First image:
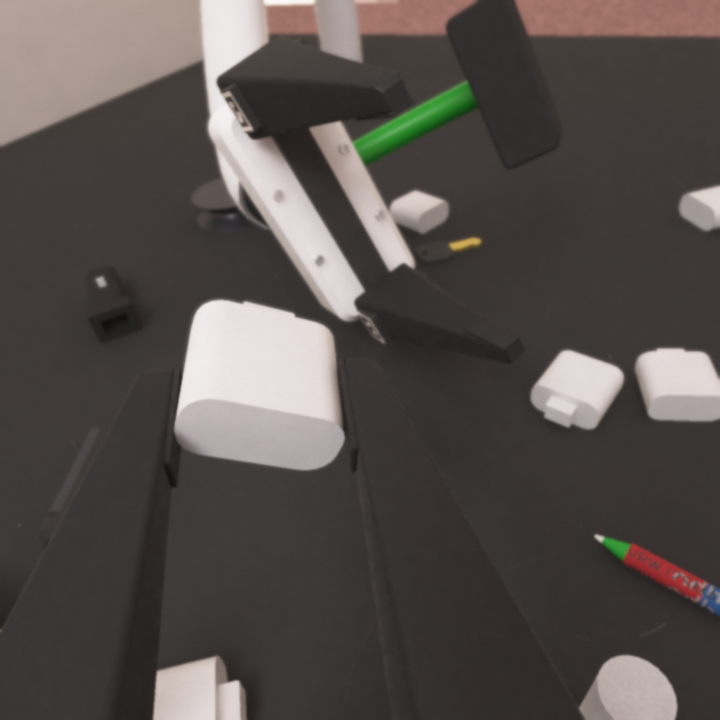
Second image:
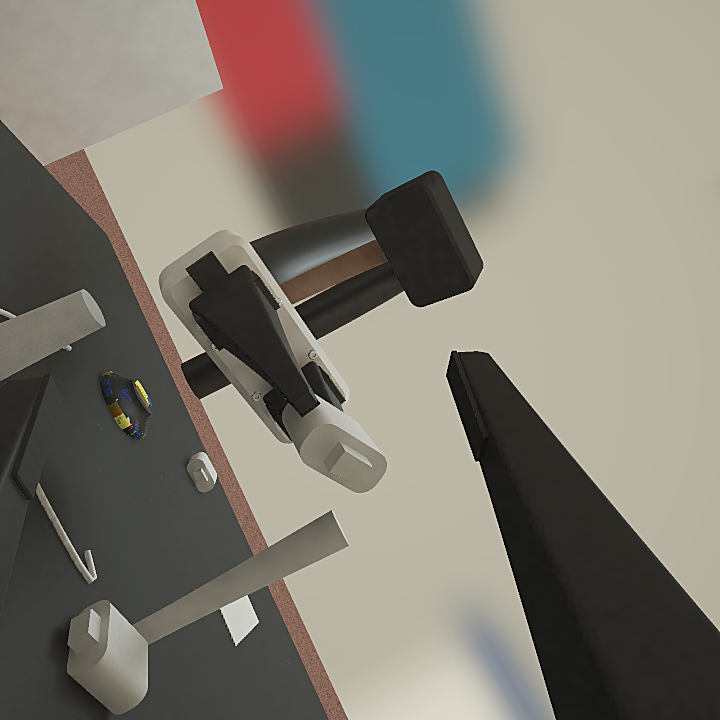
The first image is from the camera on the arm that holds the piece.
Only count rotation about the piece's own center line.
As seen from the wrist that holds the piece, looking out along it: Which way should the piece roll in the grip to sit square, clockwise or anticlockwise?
anticlockwise
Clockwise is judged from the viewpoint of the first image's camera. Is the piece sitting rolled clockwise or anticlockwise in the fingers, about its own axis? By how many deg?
clockwise, 19.3°
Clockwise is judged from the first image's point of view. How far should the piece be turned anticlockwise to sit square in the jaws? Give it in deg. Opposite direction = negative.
19.3
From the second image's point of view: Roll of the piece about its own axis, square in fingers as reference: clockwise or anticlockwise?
anticlockwise
